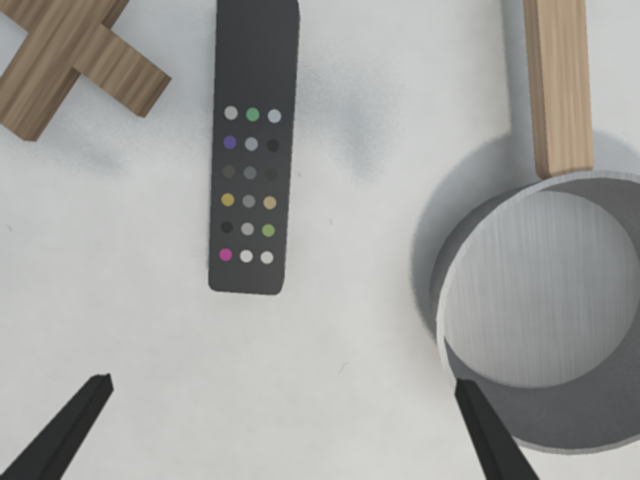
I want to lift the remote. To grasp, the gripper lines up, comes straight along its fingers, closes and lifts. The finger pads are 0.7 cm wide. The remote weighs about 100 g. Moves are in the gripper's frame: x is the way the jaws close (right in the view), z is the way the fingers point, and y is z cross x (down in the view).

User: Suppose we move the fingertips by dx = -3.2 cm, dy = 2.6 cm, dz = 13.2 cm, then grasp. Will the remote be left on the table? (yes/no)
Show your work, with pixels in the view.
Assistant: Open fingertips: (162, 260) and (336, 263)
Their height above the table: 0.7 cm
Way in: clear.
The fingers overlap it by 1.2 cm from their tips.
Width at the pads: 4.3 cm
Once gripped, the pads press on it head-on.
Weight: about 100 g
Center of mass: (253, 151)
The pads can hold that.
Answer: no

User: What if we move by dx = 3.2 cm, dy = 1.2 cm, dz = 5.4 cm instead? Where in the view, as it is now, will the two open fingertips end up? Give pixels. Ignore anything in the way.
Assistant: (244, 314) and (489, 318)

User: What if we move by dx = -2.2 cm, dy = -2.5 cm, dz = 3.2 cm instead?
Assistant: (77, 260) and (378, 264)

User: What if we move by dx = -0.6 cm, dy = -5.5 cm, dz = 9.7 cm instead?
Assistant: (170, 138) and (400, 141)

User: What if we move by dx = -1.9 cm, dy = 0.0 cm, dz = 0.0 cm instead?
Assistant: (52, 379) and (394, 384)

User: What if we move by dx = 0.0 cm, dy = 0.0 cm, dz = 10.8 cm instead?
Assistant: (200, 238) and (399, 241)

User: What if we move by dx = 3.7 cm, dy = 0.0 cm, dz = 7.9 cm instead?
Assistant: (262, 264) and (485, 267)

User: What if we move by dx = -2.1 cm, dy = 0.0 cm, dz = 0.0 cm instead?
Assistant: (44, 380) and (387, 385)
